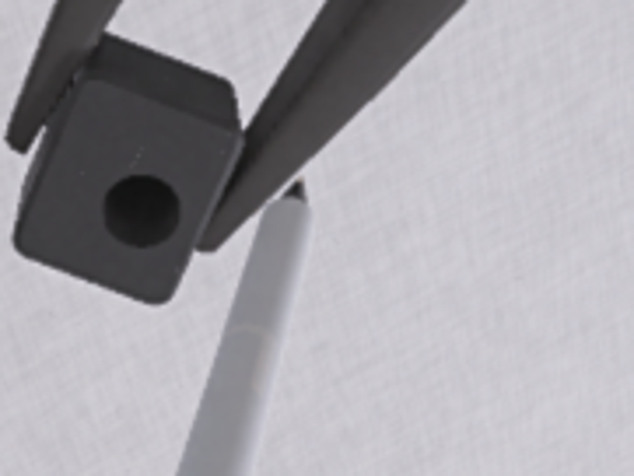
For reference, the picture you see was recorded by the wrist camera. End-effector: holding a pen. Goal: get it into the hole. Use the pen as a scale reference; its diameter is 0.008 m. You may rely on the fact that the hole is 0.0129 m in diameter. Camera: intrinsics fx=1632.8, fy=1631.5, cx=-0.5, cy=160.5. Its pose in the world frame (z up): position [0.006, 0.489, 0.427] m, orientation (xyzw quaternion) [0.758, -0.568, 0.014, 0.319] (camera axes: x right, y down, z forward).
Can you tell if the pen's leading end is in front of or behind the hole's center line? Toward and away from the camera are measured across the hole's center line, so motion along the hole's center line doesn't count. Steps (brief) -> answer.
Leading end at (301, 177), hole at (141, 211)
Gap along the axis ≈ 7.0 mm
Pushed straight in, it lands at (297, 162)
Its miss has a component of 31.2 px toward the viewer
Scale that way ≈ 5.83 px/mm
Offset = 31.2 / 5.83 = 5.4 mm
Answer: in front

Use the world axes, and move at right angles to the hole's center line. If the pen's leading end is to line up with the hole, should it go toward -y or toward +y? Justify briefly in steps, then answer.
Move to the right ≈ -25.6 mm, along [0.49, -0.76, 0.43]
Move away from the viewer ≈ 5.3 mm, along [-0.87, -0.43, 0.24]
y: -25.6 × -0.76 + 5.3 × -0.43 = 17.2 mm
Answer: +y

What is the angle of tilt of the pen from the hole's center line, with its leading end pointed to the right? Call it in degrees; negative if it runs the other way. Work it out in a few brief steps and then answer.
Leading end at (301, 177)
50 mm back along its center line: (257, 325)
If it were straight, that would be at (336, 313)
The difference has a component of 78.8 px to the left
At about 7.98 px/mm, that's 78.8 / 7.98 = 9.9 mm
Its rear end leans asin(9.9 / 50) = 11° that way, so its leading end points to the right
Answer: 11

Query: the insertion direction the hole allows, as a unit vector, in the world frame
[0.00, -0.49, -0.87]

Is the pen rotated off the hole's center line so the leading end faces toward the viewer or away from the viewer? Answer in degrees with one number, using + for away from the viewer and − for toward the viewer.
-1

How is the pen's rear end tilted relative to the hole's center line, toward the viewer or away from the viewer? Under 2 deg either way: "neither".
neither

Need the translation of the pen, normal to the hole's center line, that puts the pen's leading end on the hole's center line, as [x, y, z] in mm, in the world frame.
[-17.3, 17.1, -9.6]
